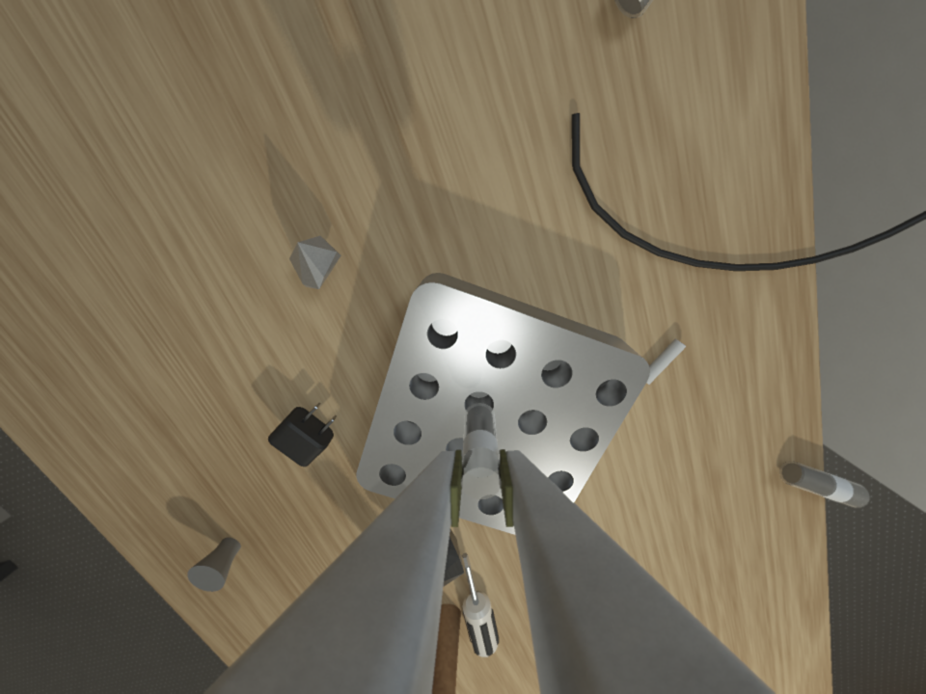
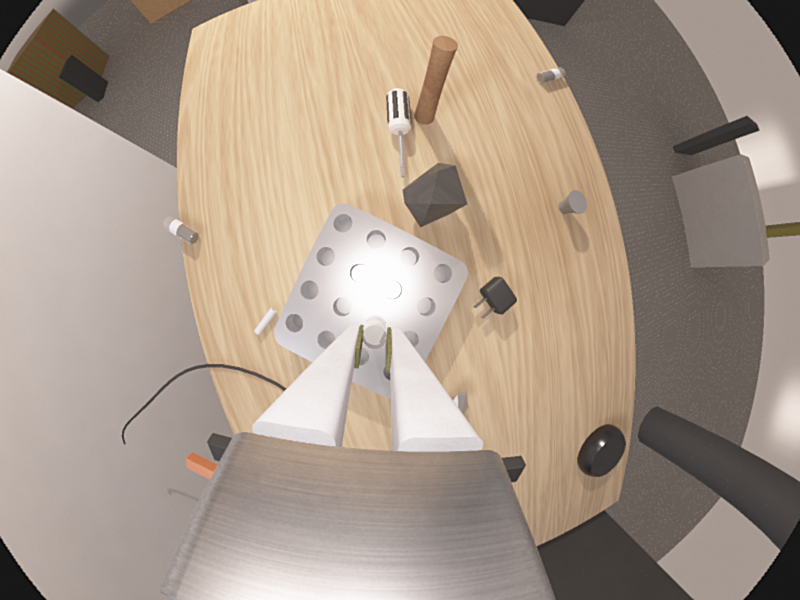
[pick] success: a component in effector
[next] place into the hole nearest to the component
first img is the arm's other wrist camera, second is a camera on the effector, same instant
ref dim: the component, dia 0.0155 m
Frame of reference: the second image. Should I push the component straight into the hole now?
Yes. It's lined up and straight, so slide it straight in.
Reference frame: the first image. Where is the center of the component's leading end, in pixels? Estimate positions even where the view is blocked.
[479, 415]
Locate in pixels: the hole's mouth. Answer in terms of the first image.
[479, 404]
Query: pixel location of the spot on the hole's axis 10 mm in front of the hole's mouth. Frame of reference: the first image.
[479, 414]
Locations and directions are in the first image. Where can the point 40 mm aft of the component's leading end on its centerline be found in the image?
[480, 466]
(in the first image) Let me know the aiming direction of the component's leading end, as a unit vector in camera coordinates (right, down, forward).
[0.03, -0.35, 0.93]
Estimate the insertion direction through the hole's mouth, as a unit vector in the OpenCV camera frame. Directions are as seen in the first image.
[0.03, -0.35, 0.93]
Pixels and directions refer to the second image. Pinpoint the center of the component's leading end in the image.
[375, 325]
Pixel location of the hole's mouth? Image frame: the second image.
[376, 323]
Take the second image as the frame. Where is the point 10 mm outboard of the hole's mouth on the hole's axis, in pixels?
[375, 325]
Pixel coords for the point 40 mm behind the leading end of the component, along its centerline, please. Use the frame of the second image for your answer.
[374, 334]
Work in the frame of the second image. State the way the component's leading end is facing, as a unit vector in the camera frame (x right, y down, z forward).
[-0.06, -0.05, 1.00]
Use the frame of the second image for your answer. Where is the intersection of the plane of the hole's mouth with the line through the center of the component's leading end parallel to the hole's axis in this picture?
[375, 323]
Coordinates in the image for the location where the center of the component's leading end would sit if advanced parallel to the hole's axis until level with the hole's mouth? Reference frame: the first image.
[479, 404]
